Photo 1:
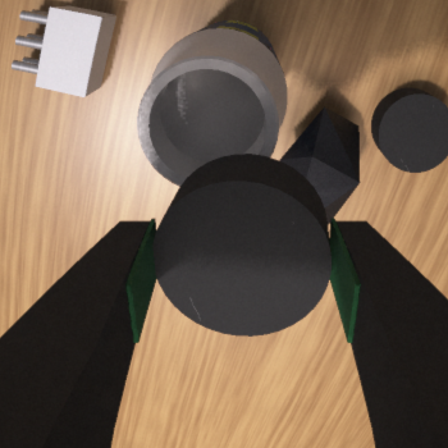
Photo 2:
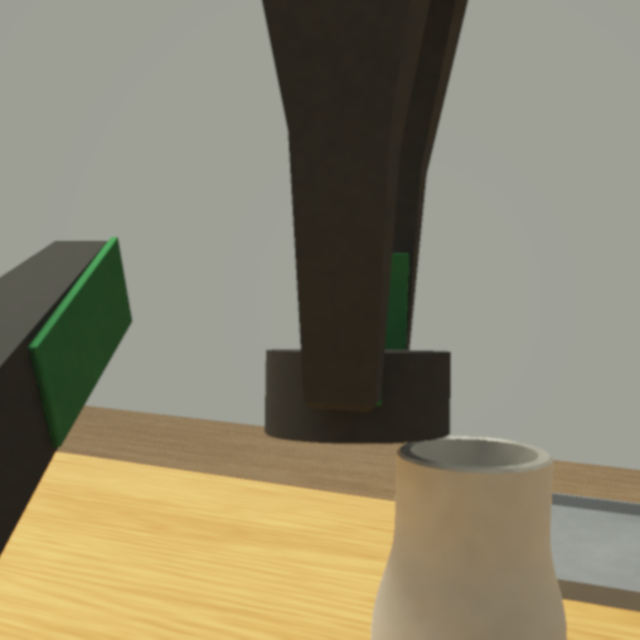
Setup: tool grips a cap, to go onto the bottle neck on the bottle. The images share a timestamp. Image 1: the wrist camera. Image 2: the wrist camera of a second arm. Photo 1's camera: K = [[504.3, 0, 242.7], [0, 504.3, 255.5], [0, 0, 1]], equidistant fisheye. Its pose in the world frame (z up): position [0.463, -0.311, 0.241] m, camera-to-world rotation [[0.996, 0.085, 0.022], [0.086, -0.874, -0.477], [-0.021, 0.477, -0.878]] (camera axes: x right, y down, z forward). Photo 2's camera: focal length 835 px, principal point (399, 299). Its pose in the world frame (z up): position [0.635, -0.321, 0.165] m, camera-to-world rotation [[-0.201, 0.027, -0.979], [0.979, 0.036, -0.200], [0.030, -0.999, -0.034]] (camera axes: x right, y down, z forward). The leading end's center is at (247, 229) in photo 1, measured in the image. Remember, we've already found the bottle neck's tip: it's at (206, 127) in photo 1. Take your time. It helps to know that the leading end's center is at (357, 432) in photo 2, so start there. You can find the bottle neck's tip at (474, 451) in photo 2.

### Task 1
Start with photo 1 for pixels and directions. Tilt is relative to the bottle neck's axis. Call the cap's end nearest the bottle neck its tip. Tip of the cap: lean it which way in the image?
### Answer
Left

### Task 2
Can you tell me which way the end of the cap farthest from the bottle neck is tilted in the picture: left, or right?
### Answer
Left

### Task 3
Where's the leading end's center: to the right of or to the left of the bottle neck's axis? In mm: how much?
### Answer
13.2 mm right

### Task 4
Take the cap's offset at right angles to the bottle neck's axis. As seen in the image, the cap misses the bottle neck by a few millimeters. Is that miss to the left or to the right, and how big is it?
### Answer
To the right, 13.2 mm

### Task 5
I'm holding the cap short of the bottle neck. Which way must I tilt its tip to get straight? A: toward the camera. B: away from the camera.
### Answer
B

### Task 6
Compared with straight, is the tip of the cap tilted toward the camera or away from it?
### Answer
The tip is tilted 2.2° toward the camera.

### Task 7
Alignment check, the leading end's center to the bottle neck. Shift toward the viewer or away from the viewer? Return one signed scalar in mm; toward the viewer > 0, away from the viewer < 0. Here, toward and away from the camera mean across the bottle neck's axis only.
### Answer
22.6

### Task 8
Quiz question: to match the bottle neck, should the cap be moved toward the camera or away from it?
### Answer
Toward it

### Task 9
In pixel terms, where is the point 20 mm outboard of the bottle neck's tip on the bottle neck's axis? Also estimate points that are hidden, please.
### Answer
(197, 151)

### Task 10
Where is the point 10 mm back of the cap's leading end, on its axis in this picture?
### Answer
(243, 249)

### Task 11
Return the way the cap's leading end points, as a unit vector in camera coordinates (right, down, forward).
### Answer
[0.10, -0.50, 0.86]

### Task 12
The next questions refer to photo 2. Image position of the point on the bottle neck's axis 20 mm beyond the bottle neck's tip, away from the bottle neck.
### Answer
(477, 360)

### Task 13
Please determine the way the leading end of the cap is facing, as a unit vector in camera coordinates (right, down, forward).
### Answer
[-0.01, 1.00, -0.04]

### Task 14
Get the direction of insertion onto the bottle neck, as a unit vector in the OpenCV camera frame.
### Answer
[-0.03, 1.00, 0.03]

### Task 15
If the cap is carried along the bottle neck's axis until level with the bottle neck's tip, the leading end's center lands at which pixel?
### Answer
(357, 455)

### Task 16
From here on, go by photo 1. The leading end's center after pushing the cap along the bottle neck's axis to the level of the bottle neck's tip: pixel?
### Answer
(247, 221)
